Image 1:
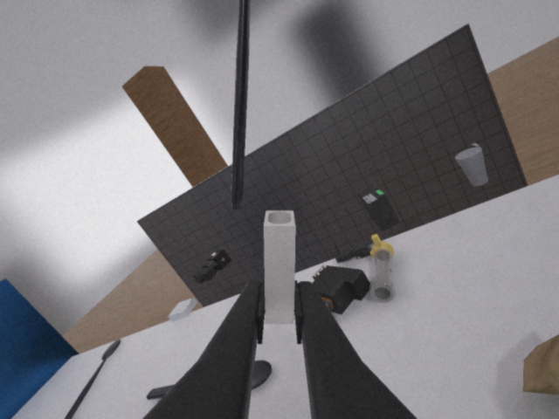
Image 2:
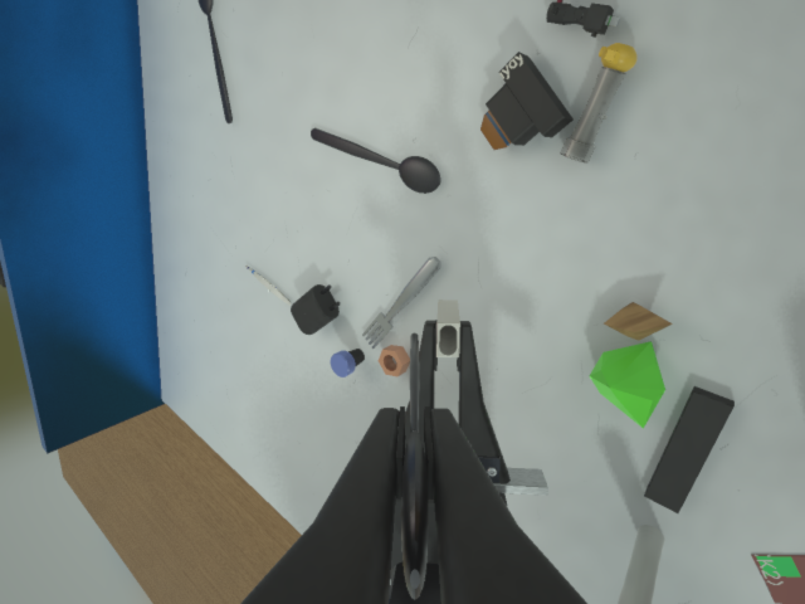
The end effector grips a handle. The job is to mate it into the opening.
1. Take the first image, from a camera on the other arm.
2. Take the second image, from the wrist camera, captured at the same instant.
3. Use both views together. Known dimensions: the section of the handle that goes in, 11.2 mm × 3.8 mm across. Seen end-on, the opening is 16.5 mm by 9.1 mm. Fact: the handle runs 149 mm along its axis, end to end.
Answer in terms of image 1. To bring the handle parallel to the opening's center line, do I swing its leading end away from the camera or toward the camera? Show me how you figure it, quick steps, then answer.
If it were straight, the handle would be seen about 74° from end-on
It's seen about 79° from end-on
Its rear end leans 79 - 74 = 5° away from the camera, so its leading end points toward the camera
=> away

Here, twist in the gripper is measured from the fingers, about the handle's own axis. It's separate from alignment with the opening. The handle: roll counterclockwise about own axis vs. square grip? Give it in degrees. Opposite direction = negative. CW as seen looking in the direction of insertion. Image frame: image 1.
0

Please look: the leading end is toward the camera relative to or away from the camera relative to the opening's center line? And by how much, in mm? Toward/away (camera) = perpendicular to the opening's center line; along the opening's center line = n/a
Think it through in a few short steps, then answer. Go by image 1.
Image 1: leading end at [236, 207], opening at [279, 217]
Image 2: leading end at [414, 341], opening at [448, 340]
Let g be the gap along the axis, d the offset away from image 1's camera, and s the offset to the right in image 1
s ≈ -16.9 mm
In image 1 it looks 3.7 mm out along the axis: 0.95 g + 0.3 d + 0.02 s = 3.7
In image 2 it looks 0.4 mm out along the axis: 0.36 g - 0.93 d - 0.04 s = 0.4
Solving: g = 3.7 mm, d = 1.7 mm
=> away, 1.7 mm

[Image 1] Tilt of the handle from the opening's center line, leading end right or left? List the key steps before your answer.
Leading end at [236, 207]
50 mm back along its center line: [242, 73]
If it were straight, that would be at [231, 70]
The difference has a component of 10.3 px right
At about 2.82 px/mm, that's 10.3 / 2.82 = 3.7 mm
Its rear end leans asin(3.7 / 50) = 4° that way, so its leading end points left
=> left

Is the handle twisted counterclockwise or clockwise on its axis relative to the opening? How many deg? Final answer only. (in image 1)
0 degrees
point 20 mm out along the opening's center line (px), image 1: [279, 167]
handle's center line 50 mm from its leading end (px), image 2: [414, 376]
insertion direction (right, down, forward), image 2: [0.09, -0.28, 0.96]
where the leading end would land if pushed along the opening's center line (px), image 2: [415, 338]
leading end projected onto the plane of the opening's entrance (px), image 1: [237, 216]
